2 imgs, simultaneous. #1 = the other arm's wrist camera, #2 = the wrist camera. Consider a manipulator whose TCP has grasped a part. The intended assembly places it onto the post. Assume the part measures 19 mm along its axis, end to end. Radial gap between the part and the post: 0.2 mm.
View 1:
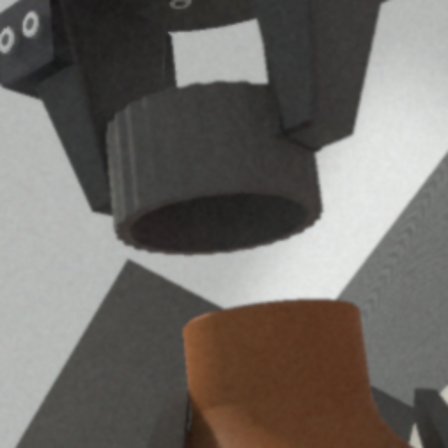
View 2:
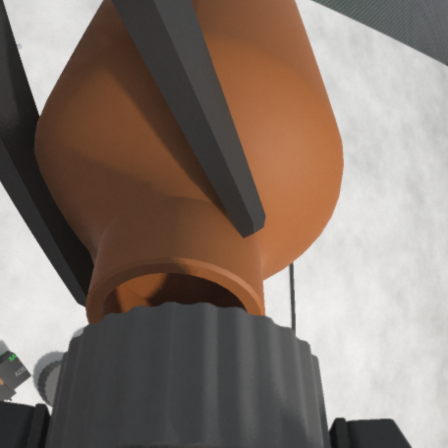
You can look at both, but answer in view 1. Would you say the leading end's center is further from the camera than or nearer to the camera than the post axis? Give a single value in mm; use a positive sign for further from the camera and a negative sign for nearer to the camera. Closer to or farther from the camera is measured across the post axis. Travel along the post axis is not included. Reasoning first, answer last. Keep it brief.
View 1: leading end at (219, 225), post at (270, 318)
View 2: leading end at (190, 383), post at (174, 323)
Let g be the gap along the axis, d the offset away from view 1's camera, and s the offset to the right in view 1
s ≈ -7.5 mm
In view 1 it looks 18.0 mm out along the axis: 0.98 g - 0.18 d = 18.0
In view 2 it looks 3.0 mm across the axis (right is positive): 0.65 d - 0.76 s = 3.0
Solving: g = 17.6 mm, d = -4.2 mm
=> -4.2
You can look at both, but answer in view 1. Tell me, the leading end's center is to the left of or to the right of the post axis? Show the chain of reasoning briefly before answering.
Leading end at (219, 225), post at (270, 318)
Gap along the axis ≈ 17.5 mm
Pushed straight on, it lands at (229, 318)
Its miss has a component of 41.4 px to the left
Scale that way ≈ 5.51 px/mm
Offset = 41.4 / 5.51 = 7.5 mm
=> left
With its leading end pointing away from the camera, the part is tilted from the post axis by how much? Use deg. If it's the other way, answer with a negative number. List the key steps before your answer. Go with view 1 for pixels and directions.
Leading end at (219, 225)
10 mm back along its center line: (213, 174)
If it were straight, that would be at (213, 173)
The difference has a component of 0.3 px further from the camera
At about 1.86 px/mm, that's 0.3 / 1.86 = 0.2 mm
Its rear end leans asin(0.2 / 10) = 1° that way, so its leading end points nearer to the camera
=> -1
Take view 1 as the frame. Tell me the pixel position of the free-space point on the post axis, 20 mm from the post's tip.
(258, 214)
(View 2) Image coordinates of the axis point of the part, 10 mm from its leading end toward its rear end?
(188, 442)
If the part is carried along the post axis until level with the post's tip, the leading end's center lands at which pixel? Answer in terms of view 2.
(194, 296)
